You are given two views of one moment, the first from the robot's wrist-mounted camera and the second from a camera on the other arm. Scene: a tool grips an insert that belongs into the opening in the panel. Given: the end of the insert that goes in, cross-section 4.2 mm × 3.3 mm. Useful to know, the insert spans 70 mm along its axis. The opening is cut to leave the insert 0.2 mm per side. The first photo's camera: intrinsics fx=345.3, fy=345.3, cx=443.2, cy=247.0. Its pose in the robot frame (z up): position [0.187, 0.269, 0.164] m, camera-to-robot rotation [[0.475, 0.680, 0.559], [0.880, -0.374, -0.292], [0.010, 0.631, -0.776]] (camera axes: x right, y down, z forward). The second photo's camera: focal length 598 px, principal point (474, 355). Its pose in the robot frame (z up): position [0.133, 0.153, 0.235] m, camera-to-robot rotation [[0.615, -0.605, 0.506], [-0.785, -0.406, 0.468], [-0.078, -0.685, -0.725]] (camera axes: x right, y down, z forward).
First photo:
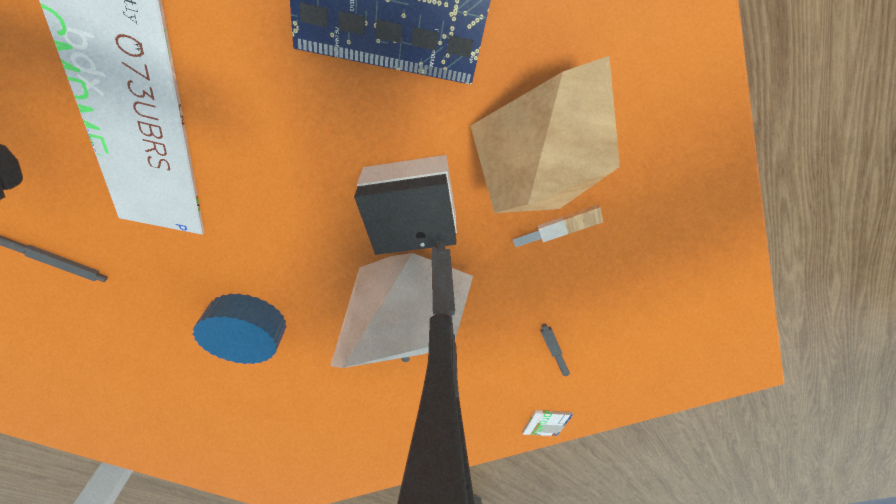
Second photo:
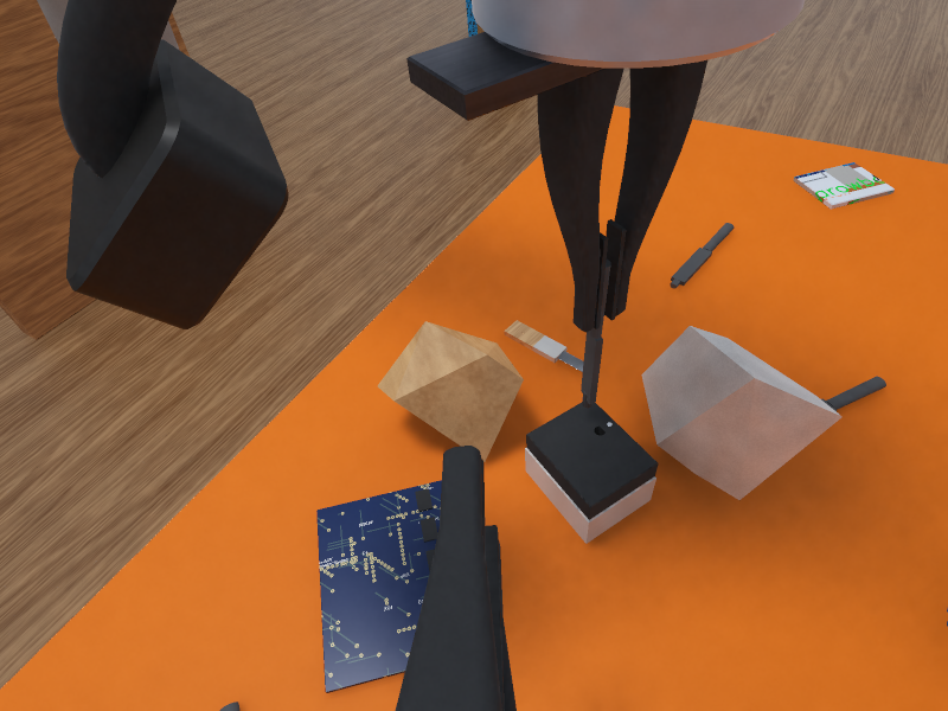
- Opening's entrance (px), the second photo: (599, 430)
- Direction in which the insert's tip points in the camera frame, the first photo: [-0.04, -0.66, 0.75]
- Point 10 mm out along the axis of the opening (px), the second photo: (601, 415)
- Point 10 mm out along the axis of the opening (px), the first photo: (419, 249)
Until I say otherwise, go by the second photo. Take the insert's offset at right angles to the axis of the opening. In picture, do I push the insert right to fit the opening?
Yes
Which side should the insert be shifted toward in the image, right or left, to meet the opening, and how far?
Right, 6.1 mm
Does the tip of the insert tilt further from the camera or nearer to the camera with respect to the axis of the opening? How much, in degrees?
3° nearer
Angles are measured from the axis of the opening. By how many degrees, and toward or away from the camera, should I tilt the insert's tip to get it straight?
3 degrees, away from the camera.
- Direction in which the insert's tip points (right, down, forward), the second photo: [0.06, 0.72, 0.70]
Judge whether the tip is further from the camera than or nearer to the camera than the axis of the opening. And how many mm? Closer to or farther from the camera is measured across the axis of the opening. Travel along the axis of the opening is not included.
7.0 mm further
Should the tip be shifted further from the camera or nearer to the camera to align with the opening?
Nearer
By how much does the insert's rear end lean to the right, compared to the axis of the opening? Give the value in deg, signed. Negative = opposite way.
0
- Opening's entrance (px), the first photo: (420, 235)
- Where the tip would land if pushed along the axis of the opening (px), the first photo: (440, 234)
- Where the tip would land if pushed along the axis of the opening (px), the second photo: (586, 415)
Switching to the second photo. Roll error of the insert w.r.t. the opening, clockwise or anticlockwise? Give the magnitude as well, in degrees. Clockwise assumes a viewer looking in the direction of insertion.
Can't tell exactly from this view: somewhere between 21° clockwise and 7° anticlockwise. A closer look or another angle would help.
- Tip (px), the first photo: (440, 244)
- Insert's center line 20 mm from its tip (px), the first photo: (442, 275)
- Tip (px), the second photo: (587, 404)
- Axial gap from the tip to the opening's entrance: 7.2 mm
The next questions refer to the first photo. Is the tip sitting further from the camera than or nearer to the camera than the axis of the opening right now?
Nearer
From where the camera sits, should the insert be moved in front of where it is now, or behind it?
behind
